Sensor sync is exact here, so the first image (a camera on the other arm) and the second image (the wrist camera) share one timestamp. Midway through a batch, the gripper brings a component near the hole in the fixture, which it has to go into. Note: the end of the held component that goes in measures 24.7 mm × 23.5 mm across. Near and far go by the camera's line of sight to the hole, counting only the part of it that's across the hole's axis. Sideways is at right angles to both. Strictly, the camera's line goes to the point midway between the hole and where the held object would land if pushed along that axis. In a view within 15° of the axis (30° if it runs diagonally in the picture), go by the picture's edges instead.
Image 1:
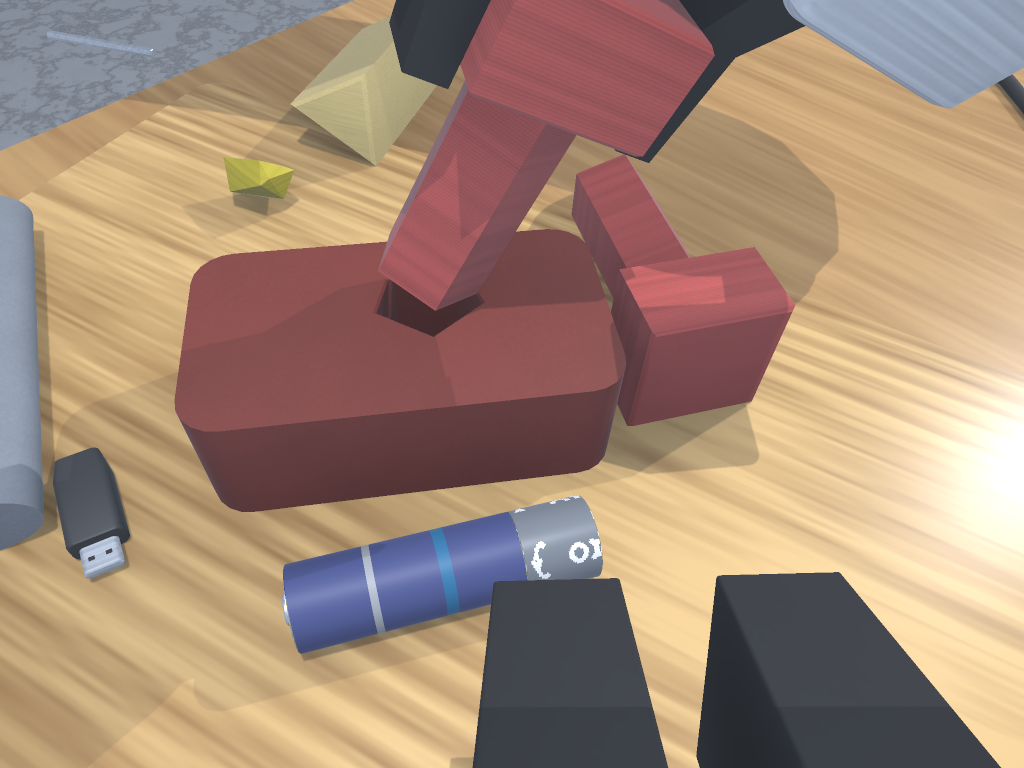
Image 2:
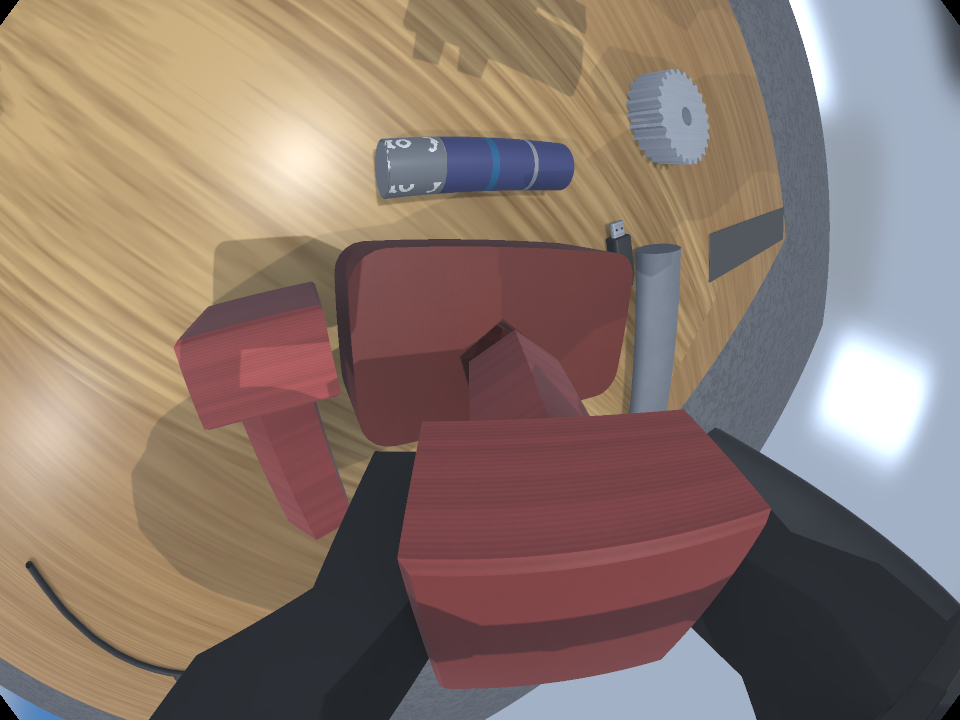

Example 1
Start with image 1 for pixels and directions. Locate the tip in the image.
(426, 270)
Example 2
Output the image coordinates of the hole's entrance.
(427, 294)
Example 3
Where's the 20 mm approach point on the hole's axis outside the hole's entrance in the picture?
(423, 228)
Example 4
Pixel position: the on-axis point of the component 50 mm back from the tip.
(530, 83)
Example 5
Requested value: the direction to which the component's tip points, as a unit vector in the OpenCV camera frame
[-0.47, 0.62, 0.63]
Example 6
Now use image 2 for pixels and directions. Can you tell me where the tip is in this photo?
(513, 374)
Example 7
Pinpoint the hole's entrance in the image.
(499, 364)
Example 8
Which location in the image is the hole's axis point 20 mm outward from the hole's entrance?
(539, 392)
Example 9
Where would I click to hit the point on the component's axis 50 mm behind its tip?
(547, 503)
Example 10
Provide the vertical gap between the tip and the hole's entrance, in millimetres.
7.7 mm
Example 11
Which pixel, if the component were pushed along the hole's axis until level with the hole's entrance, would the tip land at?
(499, 364)
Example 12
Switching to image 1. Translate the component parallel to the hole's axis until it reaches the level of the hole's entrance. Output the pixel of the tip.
(428, 294)
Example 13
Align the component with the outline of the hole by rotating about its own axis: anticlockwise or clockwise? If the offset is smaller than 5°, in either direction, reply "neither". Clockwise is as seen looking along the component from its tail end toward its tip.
neither
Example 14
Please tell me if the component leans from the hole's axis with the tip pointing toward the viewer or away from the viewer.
Toward
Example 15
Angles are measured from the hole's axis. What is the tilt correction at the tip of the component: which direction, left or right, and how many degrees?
Right, 26°
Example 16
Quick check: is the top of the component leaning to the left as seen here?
No.
